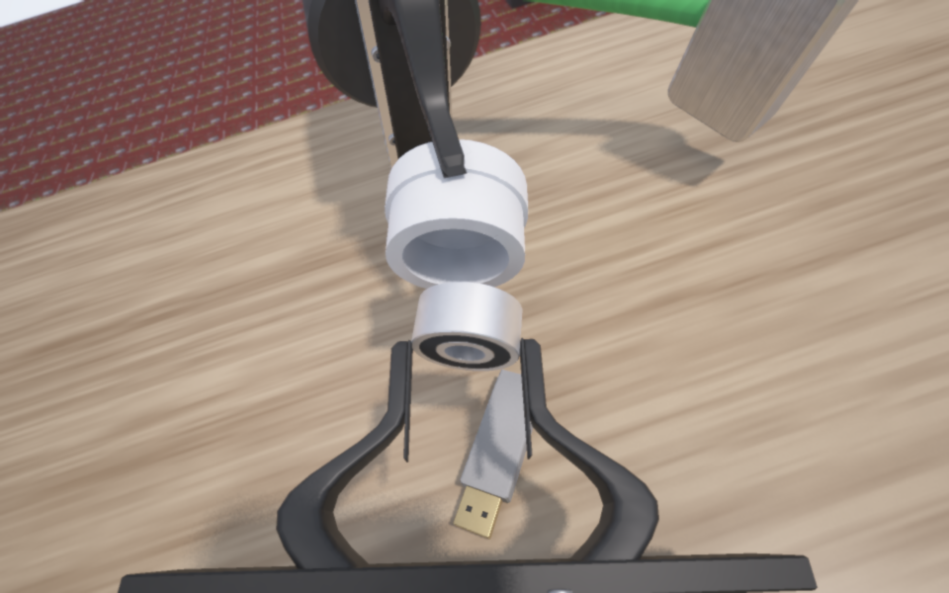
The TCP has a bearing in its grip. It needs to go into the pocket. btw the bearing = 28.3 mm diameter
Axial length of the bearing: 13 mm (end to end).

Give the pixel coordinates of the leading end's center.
(470, 307)
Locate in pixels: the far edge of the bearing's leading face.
(469, 328)
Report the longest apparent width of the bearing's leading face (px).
103
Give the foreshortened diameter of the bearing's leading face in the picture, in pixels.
45
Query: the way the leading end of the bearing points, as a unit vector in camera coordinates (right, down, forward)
[0.11, -0.88, 0.46]
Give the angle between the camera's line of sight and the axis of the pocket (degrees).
58
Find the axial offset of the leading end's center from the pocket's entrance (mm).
11
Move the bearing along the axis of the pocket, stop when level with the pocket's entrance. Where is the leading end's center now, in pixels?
(470, 271)
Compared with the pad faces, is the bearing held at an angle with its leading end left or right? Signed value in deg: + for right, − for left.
8
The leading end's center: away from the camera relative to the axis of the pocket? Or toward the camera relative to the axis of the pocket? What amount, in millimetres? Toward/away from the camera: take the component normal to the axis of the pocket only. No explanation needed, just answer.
6 mm away
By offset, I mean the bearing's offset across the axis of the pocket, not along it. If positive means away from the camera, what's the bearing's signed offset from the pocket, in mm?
+6 mm
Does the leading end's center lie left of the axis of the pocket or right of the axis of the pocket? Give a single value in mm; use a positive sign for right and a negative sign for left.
4
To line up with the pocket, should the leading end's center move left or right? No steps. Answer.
left
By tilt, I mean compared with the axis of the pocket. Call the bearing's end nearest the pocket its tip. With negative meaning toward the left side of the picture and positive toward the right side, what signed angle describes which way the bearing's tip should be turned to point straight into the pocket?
-6°
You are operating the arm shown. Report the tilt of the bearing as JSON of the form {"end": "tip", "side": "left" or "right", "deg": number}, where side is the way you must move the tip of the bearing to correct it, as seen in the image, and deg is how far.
{"end": "tip", "side": "left", "deg": 6}
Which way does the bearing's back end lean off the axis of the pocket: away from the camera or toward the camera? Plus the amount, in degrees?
0°
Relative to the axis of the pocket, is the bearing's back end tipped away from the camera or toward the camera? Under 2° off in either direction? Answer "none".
none
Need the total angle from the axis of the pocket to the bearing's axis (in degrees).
6
